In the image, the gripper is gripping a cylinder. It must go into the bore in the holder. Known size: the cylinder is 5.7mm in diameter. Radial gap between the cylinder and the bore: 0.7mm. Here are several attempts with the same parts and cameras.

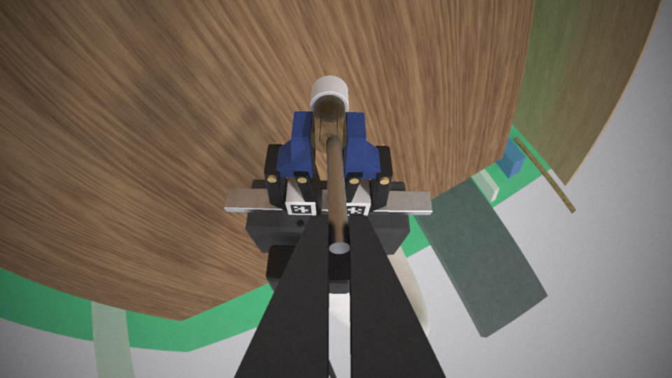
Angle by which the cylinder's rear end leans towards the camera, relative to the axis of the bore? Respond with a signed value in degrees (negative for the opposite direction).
6

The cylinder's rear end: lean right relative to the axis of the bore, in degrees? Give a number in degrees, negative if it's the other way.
2

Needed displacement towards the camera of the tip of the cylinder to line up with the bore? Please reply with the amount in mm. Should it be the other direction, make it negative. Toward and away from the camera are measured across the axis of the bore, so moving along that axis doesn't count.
-0.1

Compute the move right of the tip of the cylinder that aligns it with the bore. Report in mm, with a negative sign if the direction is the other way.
-2.0

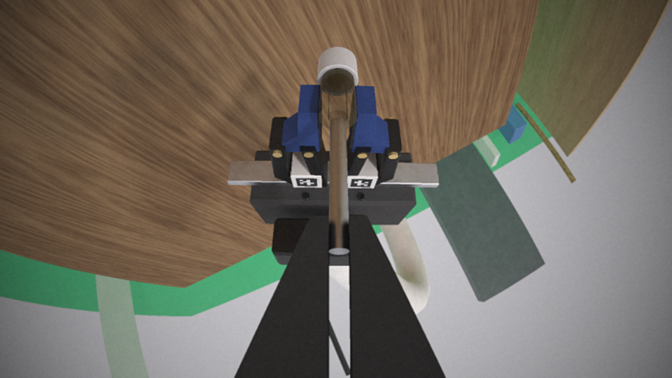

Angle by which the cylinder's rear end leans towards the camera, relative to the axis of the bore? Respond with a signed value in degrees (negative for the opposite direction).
0

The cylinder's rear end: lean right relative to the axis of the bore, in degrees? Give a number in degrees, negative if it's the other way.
0

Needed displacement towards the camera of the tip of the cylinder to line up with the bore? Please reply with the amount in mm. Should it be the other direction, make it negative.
0.0

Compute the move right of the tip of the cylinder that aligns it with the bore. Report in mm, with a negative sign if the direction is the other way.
0.0

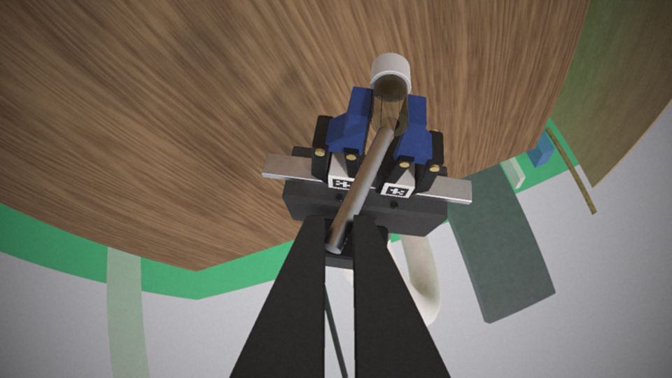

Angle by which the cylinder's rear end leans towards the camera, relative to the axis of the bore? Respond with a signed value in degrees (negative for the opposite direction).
3

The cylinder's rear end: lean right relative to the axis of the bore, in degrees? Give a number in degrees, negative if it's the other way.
-16

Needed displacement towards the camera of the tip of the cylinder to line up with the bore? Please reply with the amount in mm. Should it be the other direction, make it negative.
0.7

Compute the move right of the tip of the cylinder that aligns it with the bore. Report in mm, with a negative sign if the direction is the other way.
1.3

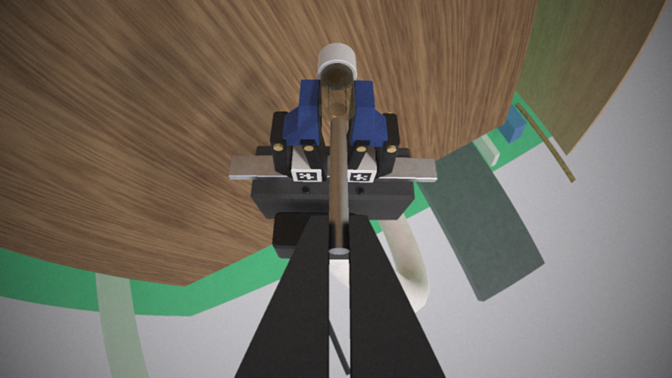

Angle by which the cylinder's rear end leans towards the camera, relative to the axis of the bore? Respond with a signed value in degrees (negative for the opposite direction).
0

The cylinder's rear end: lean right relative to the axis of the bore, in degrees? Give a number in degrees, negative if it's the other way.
0

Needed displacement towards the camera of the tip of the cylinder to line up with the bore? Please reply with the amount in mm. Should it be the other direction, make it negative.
-0.6

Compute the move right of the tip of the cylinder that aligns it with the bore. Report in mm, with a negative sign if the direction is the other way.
-0.3
